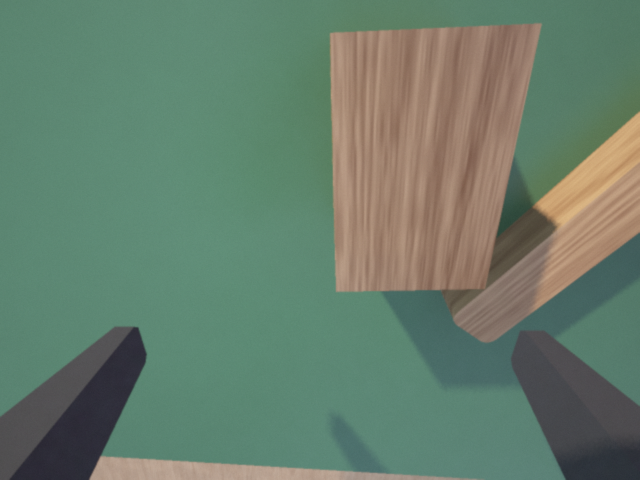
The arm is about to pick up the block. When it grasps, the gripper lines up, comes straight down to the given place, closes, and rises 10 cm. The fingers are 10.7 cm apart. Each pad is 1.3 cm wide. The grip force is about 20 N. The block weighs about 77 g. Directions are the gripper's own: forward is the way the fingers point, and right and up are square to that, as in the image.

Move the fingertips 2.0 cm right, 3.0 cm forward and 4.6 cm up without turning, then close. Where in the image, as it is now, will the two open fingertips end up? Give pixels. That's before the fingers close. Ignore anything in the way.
[217, 157] and [577, 157]

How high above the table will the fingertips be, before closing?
2.4 cm

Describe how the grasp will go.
It's held firmly, and lifts cleanly.

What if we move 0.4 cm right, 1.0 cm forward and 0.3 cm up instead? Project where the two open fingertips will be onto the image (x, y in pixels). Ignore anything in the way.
[167, 310] and [518, 313]
